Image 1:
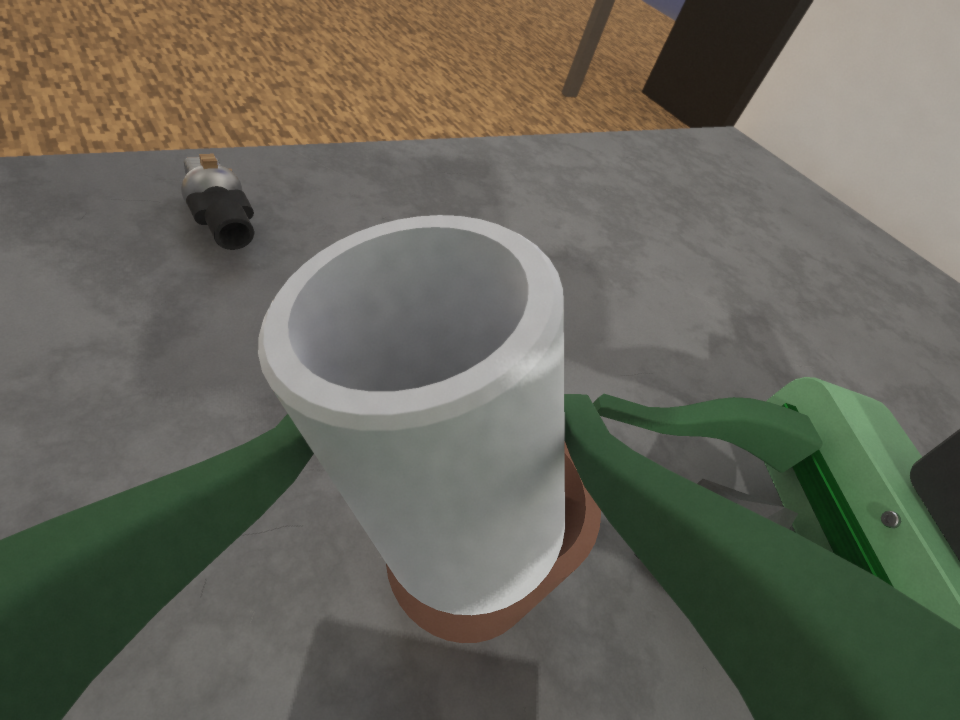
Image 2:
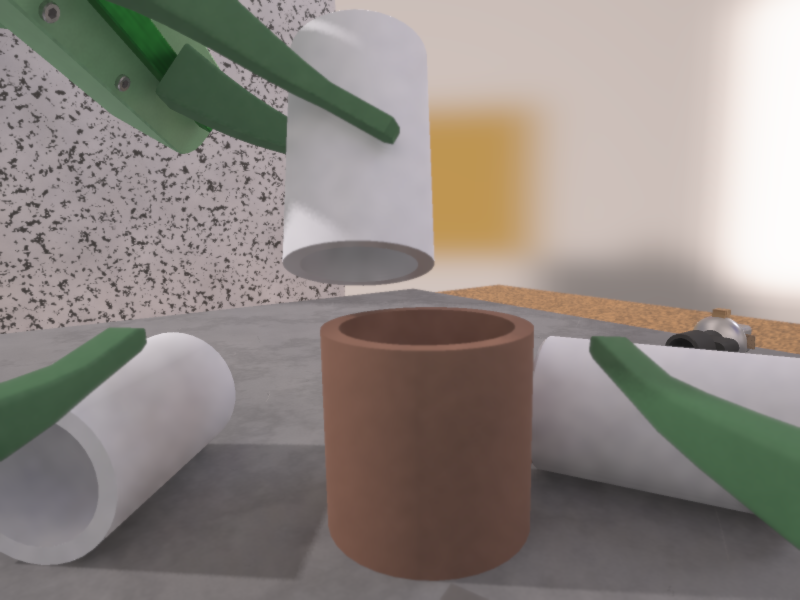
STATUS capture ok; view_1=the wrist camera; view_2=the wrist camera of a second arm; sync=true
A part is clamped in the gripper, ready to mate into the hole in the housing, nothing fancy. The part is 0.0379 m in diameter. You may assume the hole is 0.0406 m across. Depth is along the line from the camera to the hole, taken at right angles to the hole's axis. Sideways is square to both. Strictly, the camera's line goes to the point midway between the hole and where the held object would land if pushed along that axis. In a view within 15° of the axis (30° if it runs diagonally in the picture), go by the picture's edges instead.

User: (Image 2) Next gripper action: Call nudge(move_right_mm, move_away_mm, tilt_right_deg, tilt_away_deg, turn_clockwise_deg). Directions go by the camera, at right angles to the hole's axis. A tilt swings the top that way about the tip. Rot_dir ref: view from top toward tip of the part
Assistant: nudge(15.9, -13.0, 0, -22, 0)
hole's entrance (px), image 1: (510, 486)
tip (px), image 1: (472, 517)
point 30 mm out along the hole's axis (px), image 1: (554, 418)
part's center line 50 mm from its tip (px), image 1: (424, 355)
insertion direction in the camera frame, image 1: [-0.27, 0.65, 0.72]
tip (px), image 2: (359, 266)
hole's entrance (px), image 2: (426, 324)
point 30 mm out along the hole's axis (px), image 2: (424, 193)
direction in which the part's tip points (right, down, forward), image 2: [0.02, 0.97, -0.23]
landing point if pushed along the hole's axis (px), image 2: (360, 315)
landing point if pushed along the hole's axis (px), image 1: (458, 542)
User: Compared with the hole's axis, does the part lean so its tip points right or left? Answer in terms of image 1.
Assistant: right
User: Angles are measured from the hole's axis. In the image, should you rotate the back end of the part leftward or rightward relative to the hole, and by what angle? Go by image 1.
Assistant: Rightward, 19°
